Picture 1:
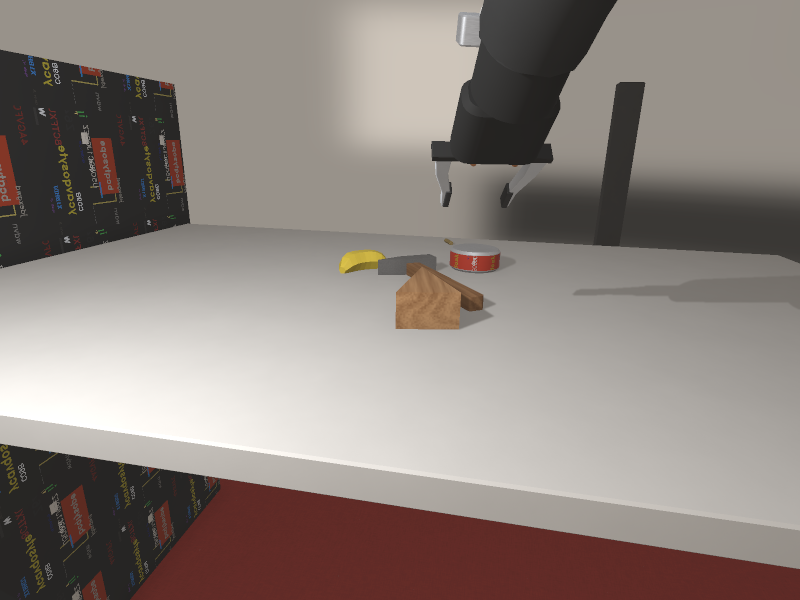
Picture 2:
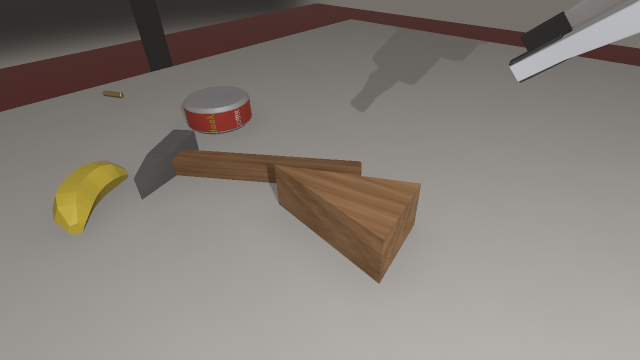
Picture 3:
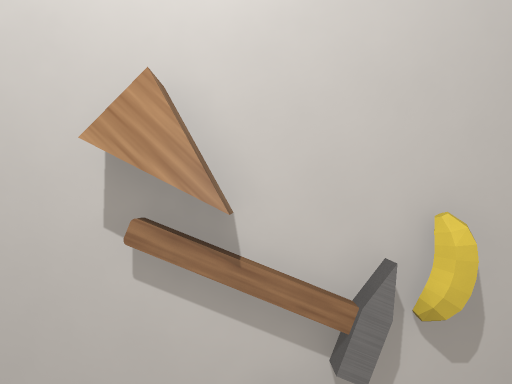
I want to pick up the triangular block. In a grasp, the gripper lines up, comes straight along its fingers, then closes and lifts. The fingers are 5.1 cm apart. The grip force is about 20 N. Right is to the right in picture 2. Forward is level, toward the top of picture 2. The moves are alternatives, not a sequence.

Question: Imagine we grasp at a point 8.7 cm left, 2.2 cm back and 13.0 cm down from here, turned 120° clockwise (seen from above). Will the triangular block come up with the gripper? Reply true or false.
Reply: false

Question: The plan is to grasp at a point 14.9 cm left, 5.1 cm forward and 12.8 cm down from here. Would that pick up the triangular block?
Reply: Yes
